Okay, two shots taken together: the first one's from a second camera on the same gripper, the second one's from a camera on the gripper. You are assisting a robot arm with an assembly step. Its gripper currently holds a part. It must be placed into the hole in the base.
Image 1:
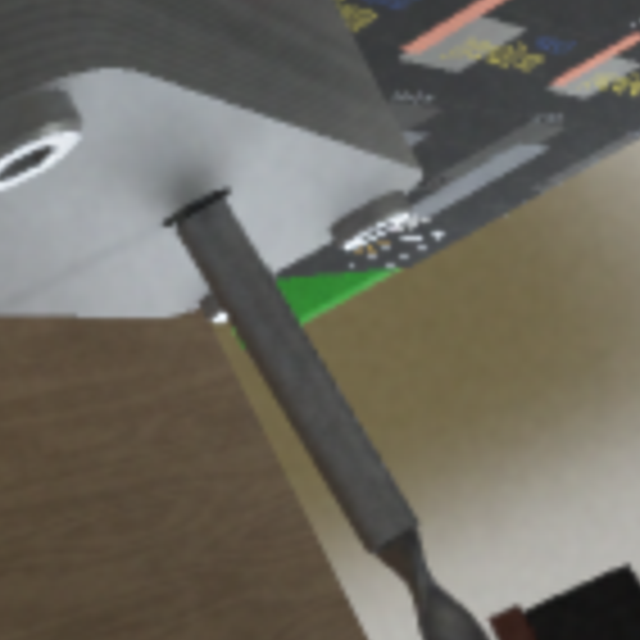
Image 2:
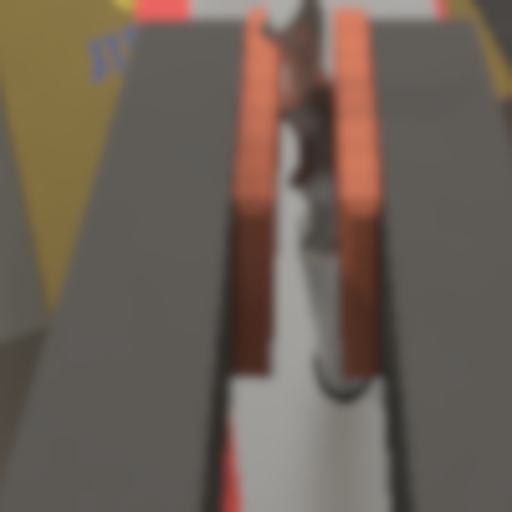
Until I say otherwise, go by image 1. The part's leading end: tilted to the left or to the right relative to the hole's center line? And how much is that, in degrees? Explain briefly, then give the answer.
Leading end at [197, 211]
20 mm back along its center line: [361, 483]
If it were straight, that would be at [340, 495]
The difference has a component of 23.7 px to the right
At about 16.51 px/mm, that's 23.7 / 16.51 = 1.4 mm
Its tail end leans asin(1.4 / 20) = 4° that way, so its leading end points to the left
Final answer: 4° left
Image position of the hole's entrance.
[196, 207]
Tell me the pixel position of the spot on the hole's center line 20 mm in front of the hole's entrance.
[338, 491]
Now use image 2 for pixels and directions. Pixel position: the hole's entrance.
[344, 364]
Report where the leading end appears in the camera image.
[344, 363]
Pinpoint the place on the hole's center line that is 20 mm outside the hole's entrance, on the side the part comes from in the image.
[348, 250]
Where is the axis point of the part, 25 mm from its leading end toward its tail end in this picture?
[322, 225]
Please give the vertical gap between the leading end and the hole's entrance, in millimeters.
0.3
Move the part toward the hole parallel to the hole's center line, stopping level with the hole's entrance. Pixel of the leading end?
[344, 365]
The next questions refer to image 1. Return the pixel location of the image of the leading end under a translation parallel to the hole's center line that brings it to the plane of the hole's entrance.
[196, 207]
